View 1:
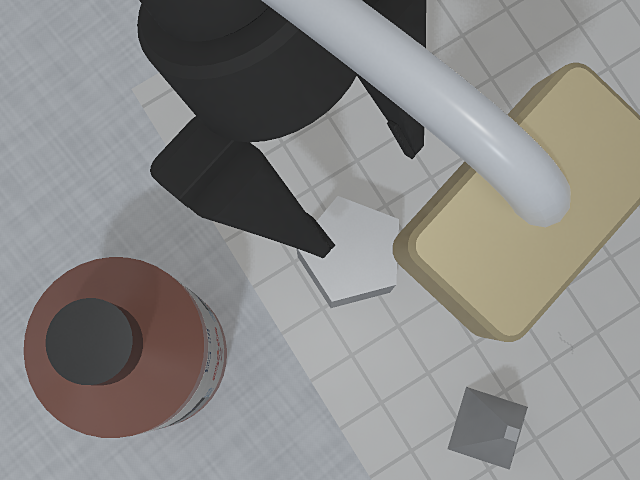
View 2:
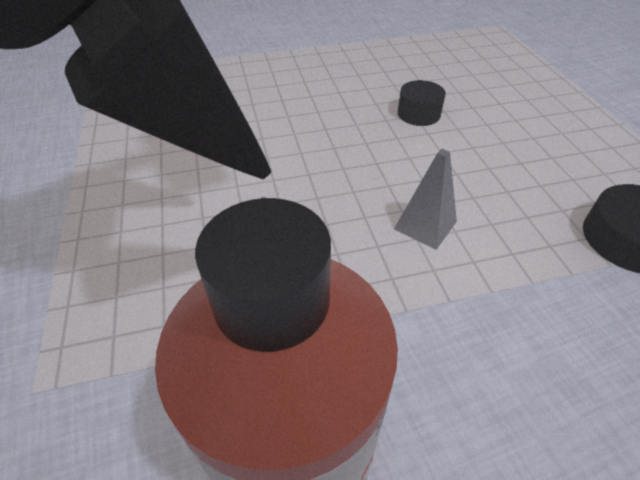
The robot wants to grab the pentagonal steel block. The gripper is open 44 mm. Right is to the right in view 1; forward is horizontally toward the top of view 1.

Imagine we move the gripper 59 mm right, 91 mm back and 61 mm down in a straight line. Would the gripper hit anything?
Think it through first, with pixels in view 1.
Path of the gripper's tip: (370, 199) to (503, 436)
Height above the table: 82 mm to 21 mm
Nothing is in the way.
Answer: No
